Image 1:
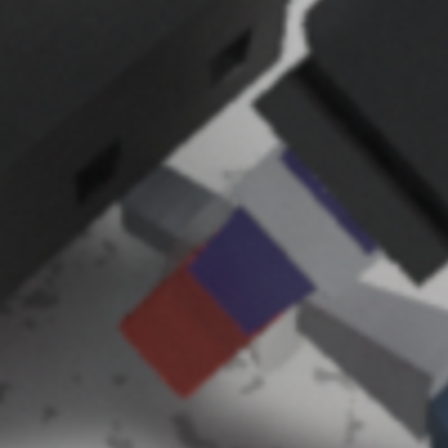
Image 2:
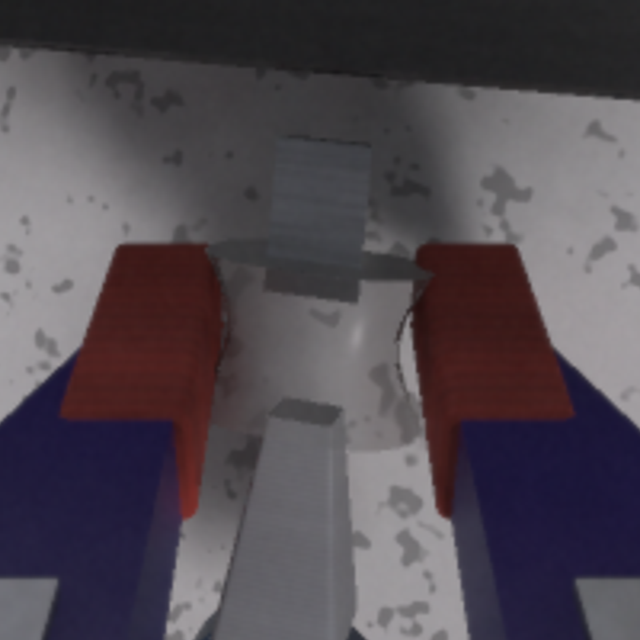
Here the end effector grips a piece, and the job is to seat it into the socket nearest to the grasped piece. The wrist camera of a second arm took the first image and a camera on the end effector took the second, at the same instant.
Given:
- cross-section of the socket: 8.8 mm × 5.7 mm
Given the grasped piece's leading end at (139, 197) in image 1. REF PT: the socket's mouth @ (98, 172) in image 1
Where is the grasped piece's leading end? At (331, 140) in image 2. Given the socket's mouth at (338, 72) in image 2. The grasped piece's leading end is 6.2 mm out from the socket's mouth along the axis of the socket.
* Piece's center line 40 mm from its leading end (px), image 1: (429, 368)
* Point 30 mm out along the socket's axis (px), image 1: (308, 297)
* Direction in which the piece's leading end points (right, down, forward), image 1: [-0.76, -0.46, 0.45]
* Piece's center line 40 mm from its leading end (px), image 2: (290, 585)
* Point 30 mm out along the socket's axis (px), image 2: (308, 404)
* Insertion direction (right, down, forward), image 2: [0.09, -1.00, 0.00]
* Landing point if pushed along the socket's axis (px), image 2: (337, 72)
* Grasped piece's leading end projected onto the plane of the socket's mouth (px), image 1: (97, 173)
